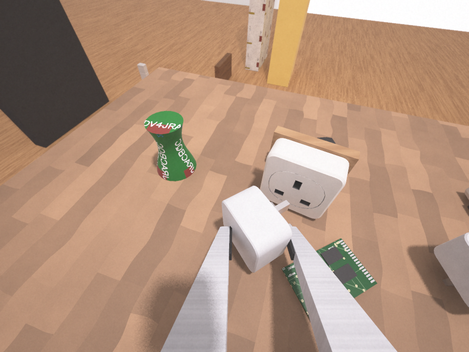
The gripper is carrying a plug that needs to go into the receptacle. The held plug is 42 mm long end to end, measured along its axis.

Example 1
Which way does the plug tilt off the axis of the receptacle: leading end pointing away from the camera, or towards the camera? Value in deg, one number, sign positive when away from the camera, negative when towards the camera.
0
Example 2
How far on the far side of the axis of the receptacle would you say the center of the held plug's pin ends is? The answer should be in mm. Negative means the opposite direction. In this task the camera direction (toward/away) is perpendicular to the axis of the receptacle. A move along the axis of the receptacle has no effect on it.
1.6
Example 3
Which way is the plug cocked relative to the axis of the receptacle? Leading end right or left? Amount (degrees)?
right, 32°
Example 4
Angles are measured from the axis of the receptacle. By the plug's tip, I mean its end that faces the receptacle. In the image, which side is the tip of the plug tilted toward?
Right
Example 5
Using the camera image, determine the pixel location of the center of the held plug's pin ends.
[285, 210]
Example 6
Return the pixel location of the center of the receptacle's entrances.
[294, 190]
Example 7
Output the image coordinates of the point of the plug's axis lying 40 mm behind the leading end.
[239, 236]
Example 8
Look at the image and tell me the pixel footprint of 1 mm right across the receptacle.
1.3
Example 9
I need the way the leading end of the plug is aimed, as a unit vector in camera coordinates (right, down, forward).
[0.86, -0.39, 0.33]
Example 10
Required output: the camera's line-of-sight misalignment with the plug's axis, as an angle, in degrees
63°
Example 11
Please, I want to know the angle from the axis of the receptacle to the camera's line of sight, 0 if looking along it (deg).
51°
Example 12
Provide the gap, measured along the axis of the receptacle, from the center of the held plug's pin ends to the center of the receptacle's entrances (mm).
18.8 mm
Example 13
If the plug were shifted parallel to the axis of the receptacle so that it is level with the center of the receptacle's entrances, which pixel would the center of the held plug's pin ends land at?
[292, 191]
